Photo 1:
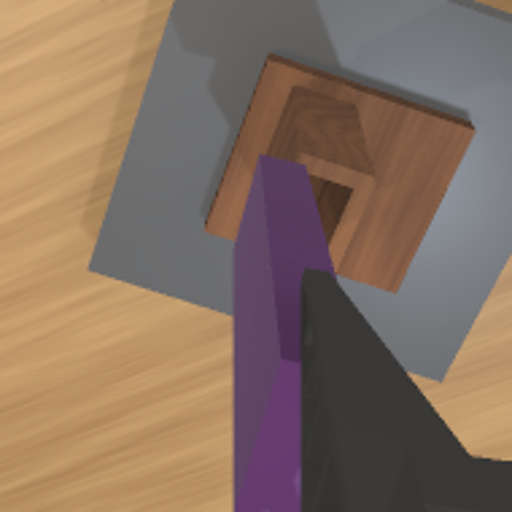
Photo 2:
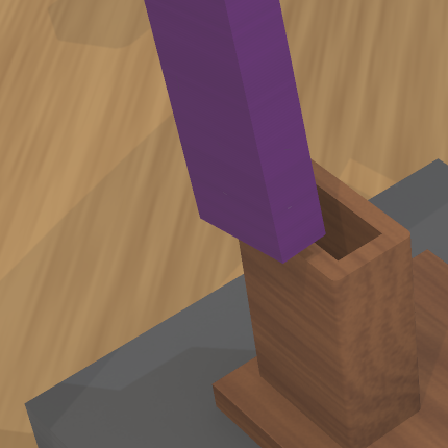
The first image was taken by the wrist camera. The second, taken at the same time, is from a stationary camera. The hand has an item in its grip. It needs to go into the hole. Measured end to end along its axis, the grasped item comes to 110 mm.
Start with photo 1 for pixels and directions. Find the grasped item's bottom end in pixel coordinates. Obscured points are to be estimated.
(268, 207)
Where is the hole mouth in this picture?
(313, 225)
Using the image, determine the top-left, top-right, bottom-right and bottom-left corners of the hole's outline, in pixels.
(309, 173), (354, 188), (316, 274), (273, 260)
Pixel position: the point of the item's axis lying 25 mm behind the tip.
(272, 242)
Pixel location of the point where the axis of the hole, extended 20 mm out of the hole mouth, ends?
(316, 260)
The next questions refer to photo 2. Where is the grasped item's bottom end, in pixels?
(262, 226)
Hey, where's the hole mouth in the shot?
(320, 216)
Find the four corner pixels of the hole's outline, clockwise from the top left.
(259, 199), (303, 174), (382, 233), (337, 260)
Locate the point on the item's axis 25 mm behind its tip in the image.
(240, 132)
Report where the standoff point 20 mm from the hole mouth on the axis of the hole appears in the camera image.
(312, 148)
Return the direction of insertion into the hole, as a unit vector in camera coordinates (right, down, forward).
[0.01, 0.73, 0.69]
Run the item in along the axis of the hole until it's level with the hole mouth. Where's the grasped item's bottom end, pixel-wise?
(264, 239)
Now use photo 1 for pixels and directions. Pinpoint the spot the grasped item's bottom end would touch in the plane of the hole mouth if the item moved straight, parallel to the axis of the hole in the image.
(268, 201)
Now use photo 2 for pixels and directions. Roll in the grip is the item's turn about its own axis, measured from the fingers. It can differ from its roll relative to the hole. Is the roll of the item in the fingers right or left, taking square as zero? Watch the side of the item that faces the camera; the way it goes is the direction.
left
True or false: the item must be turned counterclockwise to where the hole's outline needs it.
False
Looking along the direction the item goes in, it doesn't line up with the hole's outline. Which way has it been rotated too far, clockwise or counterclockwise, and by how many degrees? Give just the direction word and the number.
counterclockwise 4.7
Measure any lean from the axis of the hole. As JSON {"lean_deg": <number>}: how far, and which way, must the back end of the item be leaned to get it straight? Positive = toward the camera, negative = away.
{"lean_deg": 5.6}
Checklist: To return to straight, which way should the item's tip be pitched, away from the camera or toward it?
The tip should be pitched 5.6° away from the camera.
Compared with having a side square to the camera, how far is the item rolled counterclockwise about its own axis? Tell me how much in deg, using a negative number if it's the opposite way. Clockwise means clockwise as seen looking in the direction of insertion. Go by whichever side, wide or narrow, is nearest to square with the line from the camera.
33.8
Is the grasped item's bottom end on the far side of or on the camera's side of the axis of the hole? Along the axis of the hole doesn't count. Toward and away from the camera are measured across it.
camera's side
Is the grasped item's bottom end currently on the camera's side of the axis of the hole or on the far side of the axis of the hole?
camera's side
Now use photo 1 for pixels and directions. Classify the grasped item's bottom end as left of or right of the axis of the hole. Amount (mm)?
11.8 mm left
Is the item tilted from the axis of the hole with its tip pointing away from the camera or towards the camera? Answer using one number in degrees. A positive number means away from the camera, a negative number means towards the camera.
6.5
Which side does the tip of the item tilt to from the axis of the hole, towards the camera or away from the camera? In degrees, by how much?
6.5° away
